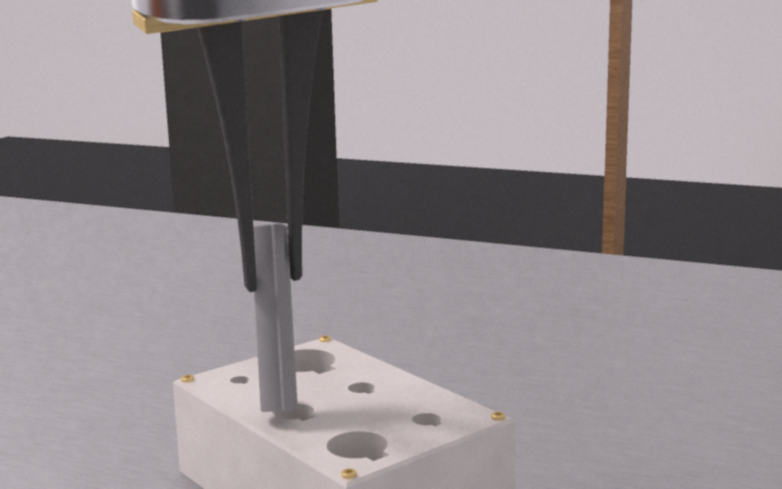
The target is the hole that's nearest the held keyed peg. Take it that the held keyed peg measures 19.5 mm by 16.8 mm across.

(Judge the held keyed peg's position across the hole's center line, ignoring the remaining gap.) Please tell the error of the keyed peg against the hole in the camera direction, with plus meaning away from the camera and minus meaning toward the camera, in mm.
-11 mm

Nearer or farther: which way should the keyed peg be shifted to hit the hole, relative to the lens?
Farther

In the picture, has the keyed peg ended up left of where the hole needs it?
Yes

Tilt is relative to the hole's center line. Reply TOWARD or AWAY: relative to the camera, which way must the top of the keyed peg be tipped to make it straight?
TOWARD
